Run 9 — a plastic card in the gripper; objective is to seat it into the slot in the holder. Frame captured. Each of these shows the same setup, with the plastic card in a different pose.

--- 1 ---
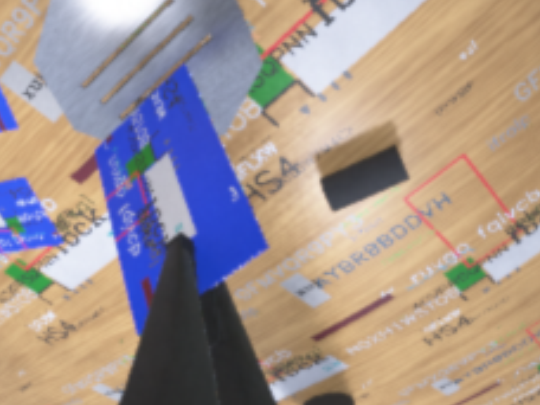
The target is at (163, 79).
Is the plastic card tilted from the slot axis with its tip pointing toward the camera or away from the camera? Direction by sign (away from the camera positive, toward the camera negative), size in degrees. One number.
-6
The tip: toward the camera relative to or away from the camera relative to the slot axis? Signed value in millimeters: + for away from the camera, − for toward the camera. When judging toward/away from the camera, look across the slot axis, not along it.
10.0
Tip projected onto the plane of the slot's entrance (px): (141, 95)

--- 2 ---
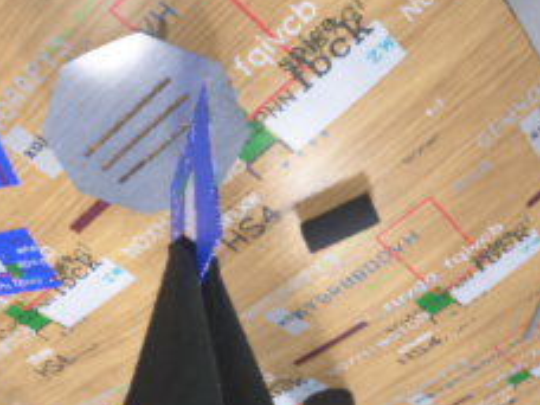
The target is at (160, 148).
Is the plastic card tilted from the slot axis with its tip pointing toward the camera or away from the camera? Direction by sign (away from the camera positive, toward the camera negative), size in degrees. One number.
-1
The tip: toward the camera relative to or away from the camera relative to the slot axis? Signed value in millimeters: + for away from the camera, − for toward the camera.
-12.9
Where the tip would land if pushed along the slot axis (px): (187, 124)

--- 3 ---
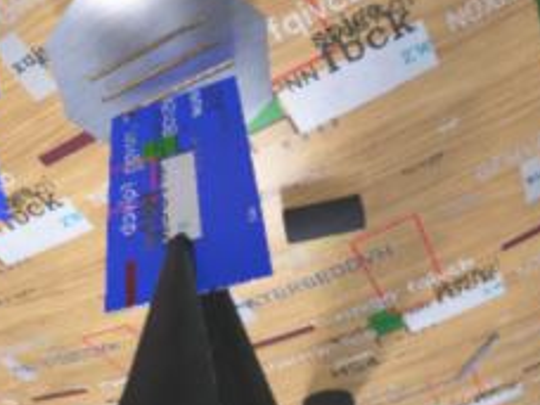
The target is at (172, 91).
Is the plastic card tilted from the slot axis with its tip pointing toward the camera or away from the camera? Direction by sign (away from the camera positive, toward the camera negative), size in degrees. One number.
-12
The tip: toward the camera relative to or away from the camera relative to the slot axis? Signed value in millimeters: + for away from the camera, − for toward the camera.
0.2
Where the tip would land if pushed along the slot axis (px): (172, 92)

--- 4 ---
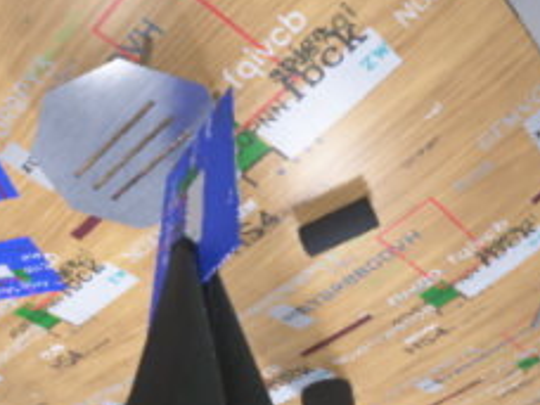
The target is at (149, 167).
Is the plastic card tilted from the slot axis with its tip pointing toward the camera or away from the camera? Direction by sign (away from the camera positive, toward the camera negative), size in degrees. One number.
1
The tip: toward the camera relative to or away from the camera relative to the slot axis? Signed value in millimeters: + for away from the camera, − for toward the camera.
-23.0
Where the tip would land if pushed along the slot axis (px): (197, 128)

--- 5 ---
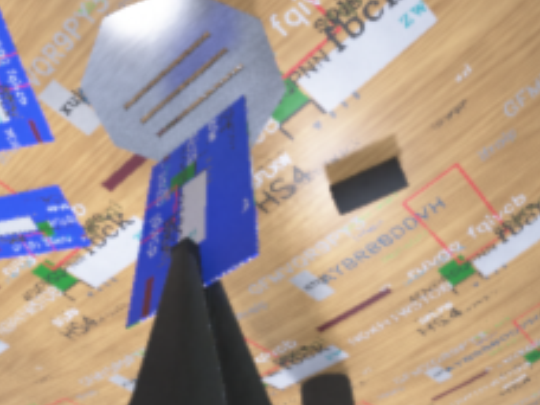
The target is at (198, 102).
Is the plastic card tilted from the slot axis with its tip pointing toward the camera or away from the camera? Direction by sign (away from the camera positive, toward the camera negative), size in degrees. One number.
0
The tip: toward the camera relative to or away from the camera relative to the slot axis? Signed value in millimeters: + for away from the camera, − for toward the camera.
0.0
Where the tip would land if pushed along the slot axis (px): (198, 102)

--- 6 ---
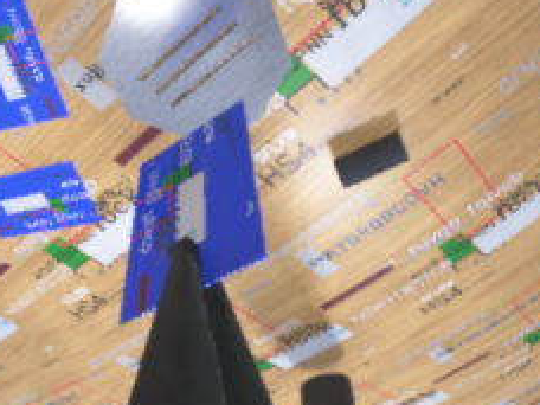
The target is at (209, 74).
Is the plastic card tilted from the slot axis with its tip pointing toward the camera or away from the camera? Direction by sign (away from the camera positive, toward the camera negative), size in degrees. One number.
1
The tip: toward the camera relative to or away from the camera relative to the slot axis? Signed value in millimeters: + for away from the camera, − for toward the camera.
5.6
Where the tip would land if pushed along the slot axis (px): (193, 83)
